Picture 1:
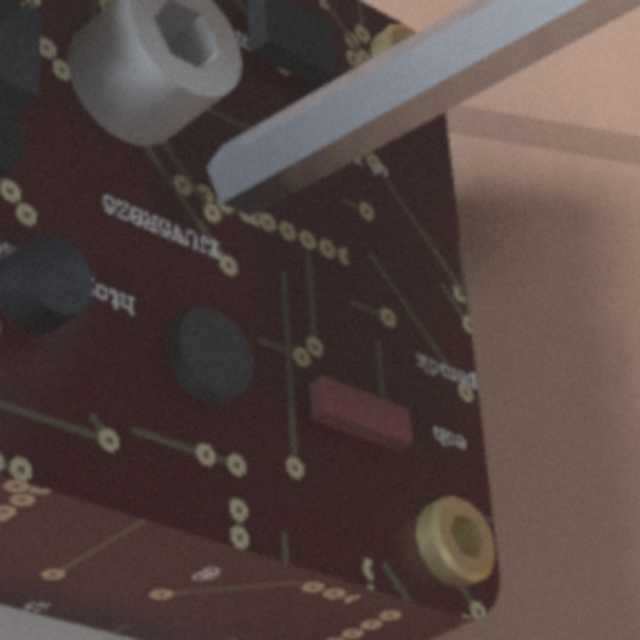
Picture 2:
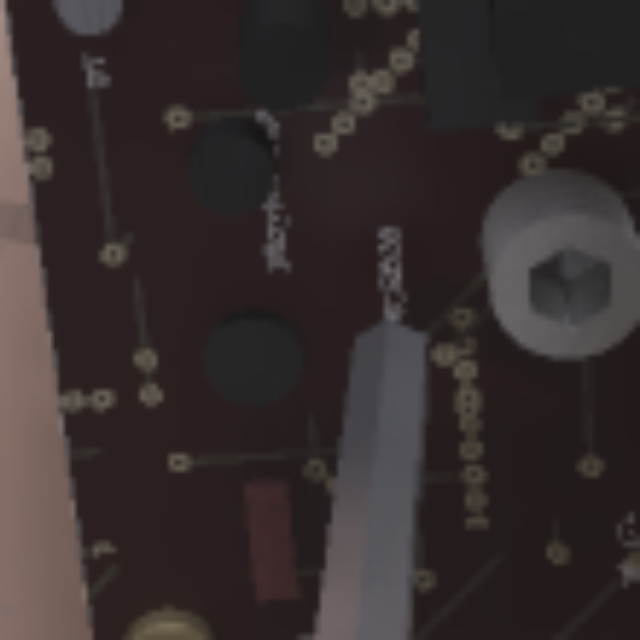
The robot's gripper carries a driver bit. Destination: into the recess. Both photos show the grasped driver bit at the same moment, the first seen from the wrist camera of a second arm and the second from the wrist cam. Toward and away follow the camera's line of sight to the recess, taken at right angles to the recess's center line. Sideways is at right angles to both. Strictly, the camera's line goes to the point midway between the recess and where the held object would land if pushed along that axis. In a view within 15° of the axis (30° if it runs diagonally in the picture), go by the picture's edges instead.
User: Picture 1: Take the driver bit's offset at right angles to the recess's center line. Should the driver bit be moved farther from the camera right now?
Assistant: Yes
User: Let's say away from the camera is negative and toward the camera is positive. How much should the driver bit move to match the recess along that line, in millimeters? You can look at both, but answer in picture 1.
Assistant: -6.6 mm
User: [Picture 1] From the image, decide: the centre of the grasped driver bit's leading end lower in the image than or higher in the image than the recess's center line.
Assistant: Lower
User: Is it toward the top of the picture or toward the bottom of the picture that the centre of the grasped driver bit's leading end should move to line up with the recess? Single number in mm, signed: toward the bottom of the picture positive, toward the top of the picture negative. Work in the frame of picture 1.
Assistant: -10.2
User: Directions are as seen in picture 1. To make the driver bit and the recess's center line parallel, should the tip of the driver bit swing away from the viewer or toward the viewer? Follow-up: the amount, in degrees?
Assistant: 4° toward
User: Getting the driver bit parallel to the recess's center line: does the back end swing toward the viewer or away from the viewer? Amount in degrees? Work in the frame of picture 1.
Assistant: 4° away
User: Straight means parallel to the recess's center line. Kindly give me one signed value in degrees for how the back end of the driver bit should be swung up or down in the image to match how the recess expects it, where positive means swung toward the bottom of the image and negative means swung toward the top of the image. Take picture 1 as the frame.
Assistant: -5°
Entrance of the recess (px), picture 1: (186, 34)
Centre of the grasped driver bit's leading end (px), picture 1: (233, 182)
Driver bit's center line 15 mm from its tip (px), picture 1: (385, 97)
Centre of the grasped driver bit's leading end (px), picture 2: (392, 352)
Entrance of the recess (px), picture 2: (570, 287)
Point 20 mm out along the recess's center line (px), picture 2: (613, 447)
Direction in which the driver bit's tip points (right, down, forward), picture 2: [0.14, -0.36, 0.92]
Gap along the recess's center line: 0.4 mm
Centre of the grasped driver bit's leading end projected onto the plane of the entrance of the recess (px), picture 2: (392, 350)
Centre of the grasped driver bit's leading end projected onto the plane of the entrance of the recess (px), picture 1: (230, 185)
